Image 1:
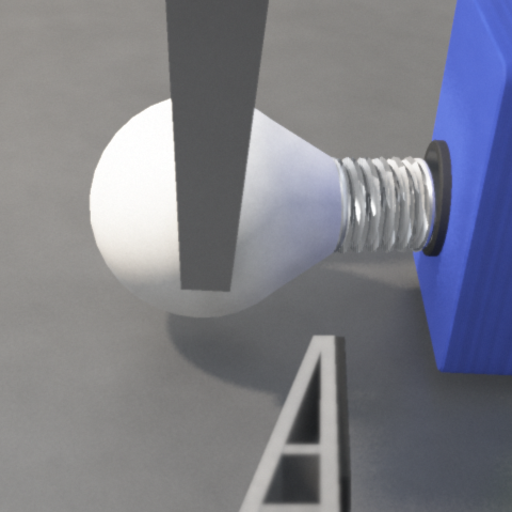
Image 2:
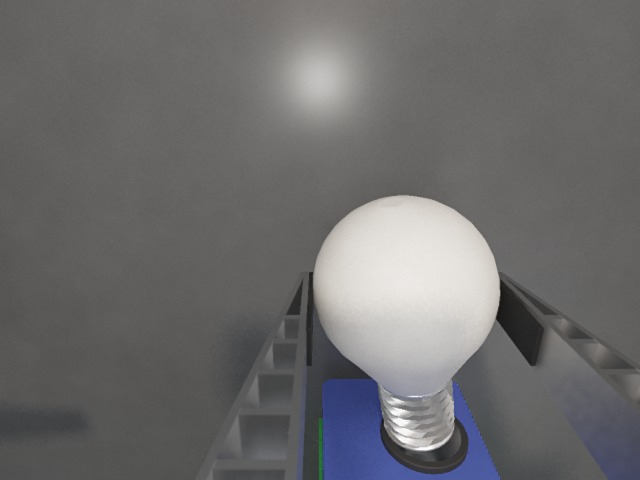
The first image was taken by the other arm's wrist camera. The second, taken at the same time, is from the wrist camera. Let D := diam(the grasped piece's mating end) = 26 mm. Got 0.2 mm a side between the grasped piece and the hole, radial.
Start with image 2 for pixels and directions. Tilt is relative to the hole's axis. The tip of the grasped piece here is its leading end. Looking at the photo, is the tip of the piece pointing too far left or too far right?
It's pointing too far right.
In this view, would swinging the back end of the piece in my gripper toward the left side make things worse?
Yes
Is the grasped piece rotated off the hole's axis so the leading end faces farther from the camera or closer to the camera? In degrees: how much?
Farther, 5°
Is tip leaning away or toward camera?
away
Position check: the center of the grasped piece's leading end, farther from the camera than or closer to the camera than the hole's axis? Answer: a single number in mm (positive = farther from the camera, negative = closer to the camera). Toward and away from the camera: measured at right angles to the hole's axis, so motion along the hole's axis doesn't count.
0.6
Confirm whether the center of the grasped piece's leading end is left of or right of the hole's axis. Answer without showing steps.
Left
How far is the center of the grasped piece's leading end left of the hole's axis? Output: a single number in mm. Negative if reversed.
2.0
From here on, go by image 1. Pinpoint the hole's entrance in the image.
(428, 198)
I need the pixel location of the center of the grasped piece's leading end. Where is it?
(420, 204)
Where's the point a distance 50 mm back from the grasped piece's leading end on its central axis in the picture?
(237, 206)
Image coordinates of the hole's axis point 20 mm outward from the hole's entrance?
(355, 193)
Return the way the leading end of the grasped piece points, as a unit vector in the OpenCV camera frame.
[0.96, -0.02, 0.26]
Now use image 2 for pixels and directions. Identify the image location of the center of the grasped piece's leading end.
(419, 423)
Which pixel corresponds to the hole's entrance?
(423, 430)
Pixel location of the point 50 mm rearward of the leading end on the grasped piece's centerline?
(405, 309)
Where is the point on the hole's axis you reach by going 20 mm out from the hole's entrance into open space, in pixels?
(428, 387)
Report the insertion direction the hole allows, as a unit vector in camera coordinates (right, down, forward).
[0.00, 0.93, 0.36]
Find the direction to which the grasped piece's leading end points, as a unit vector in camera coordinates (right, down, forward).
[0.18, 0.90, 0.39]
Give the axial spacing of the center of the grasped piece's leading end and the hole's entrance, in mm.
2.3 mm
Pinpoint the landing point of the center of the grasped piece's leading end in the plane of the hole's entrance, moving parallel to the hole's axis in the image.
(418, 428)
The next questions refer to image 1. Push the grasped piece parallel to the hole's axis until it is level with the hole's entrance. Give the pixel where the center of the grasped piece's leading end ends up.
(429, 205)
